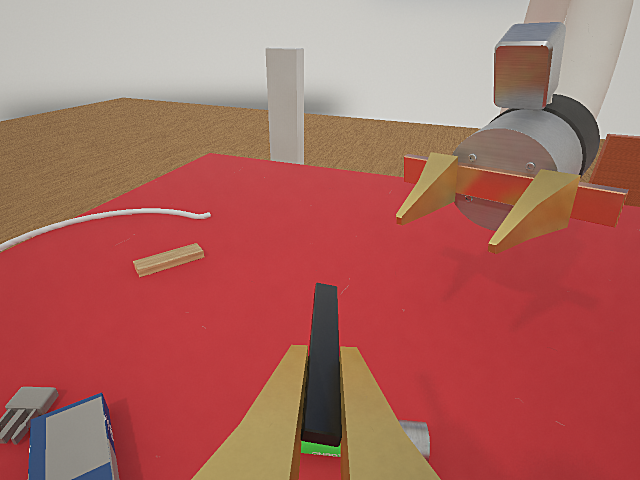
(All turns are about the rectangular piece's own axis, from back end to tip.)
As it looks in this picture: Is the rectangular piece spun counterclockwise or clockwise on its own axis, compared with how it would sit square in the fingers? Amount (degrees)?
10° clockwise

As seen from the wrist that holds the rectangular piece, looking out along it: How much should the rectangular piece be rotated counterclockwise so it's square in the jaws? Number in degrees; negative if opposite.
10

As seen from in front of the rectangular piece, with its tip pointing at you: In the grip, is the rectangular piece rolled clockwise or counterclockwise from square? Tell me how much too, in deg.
10° counterclockwise
